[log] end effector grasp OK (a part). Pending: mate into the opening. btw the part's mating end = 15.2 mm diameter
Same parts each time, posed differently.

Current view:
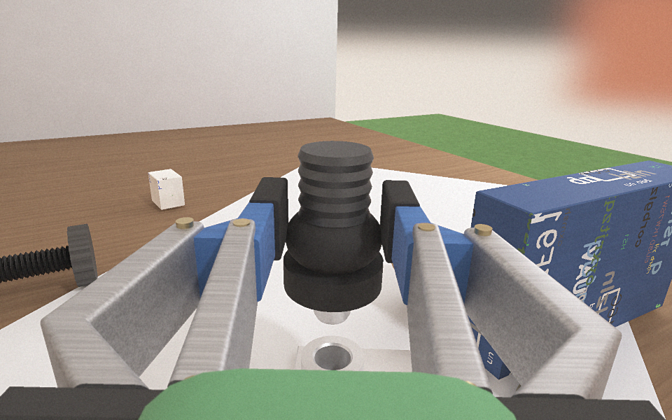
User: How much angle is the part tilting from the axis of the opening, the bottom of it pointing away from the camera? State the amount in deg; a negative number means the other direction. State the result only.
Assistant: 0
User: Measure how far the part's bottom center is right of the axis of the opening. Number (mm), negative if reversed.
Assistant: -0.6
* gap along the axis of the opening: 19.4 mm

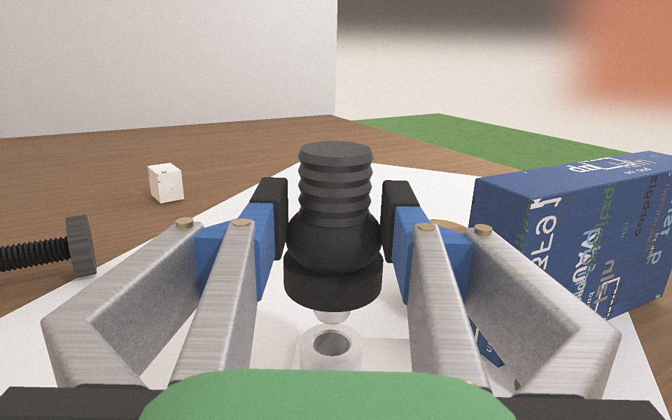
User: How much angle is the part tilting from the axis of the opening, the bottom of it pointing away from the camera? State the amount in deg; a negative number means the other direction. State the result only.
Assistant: 0
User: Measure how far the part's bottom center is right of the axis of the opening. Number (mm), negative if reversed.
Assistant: 0.0
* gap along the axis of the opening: 13.7 mm

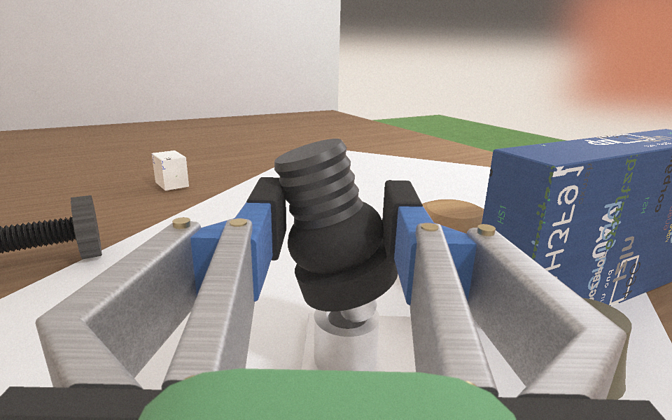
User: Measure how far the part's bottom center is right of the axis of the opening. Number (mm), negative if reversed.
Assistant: 5.4
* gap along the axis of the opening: 2.1 mm

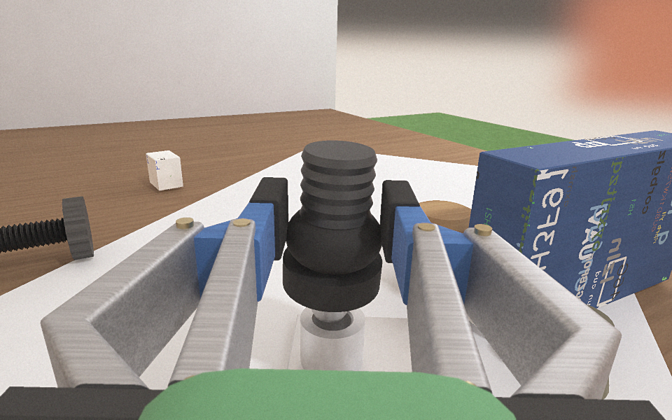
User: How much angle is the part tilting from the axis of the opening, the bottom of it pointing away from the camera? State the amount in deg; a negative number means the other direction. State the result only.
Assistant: 2
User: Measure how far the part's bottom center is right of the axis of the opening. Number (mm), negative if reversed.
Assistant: -1.5
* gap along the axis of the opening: 1.4 mm

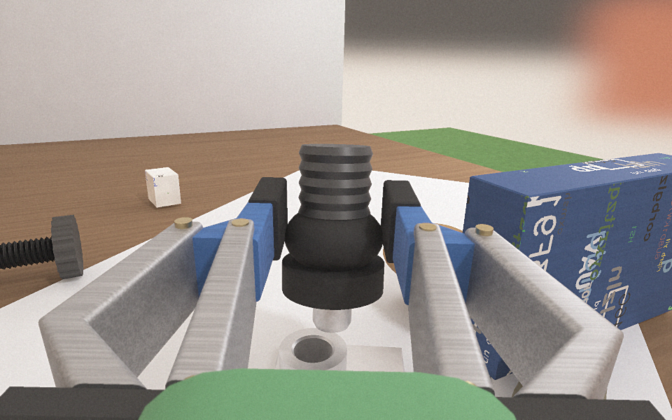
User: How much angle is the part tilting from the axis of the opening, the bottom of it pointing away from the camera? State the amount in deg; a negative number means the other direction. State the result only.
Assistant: -9
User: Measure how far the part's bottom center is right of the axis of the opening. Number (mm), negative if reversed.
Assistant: 7.2
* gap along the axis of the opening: 9.7 mm
